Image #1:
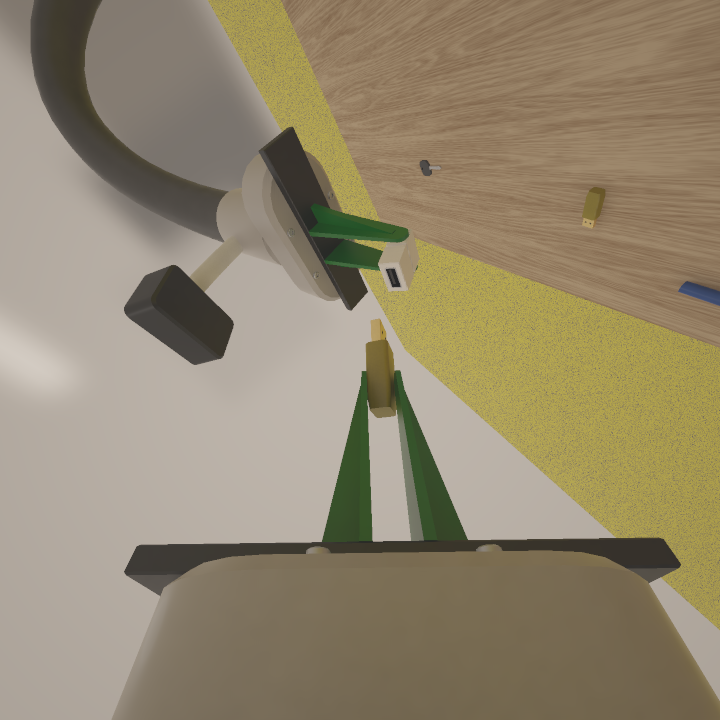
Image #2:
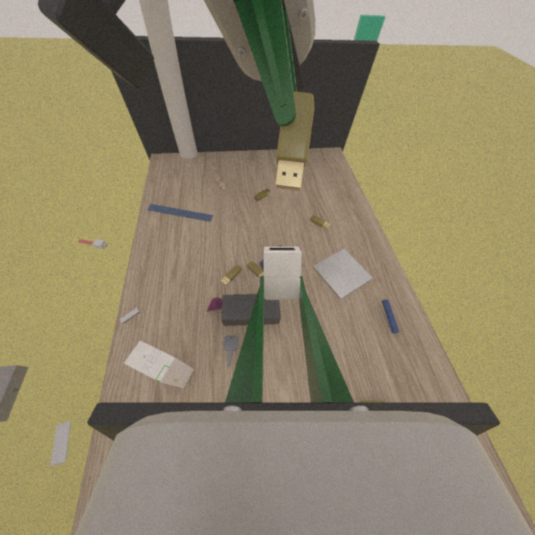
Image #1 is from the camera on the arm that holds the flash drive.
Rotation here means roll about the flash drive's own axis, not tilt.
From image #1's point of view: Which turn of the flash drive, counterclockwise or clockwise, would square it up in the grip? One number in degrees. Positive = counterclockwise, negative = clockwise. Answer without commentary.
-17
